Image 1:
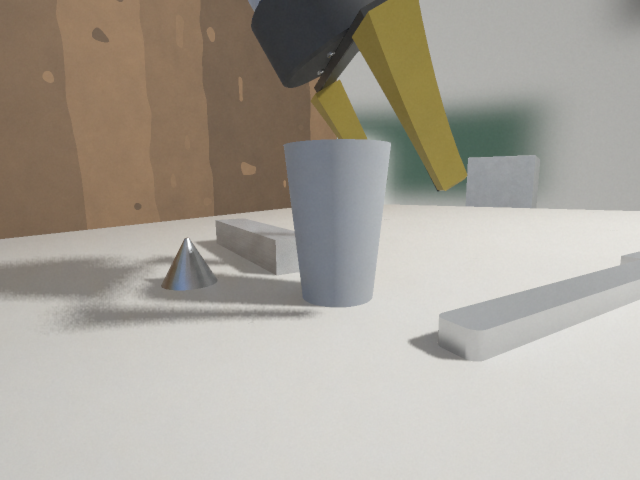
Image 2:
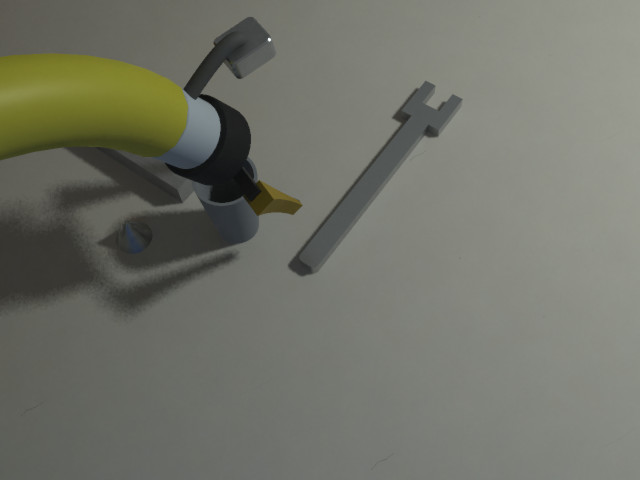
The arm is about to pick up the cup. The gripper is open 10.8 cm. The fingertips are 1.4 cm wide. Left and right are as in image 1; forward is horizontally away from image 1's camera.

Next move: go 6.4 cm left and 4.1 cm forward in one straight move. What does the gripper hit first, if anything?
The cup
